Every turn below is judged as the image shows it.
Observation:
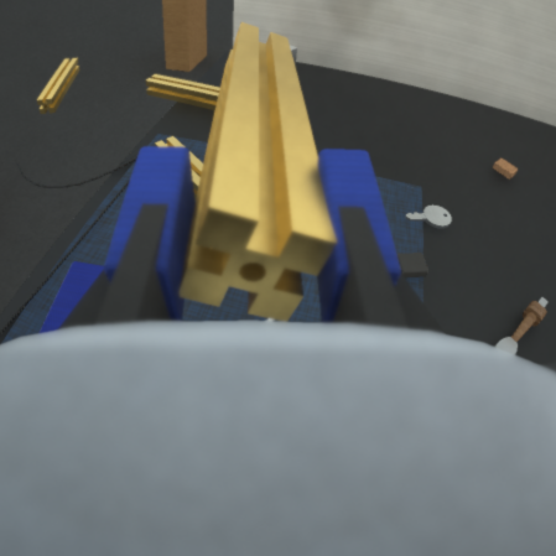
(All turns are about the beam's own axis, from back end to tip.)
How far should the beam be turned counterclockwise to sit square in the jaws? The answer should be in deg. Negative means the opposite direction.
19
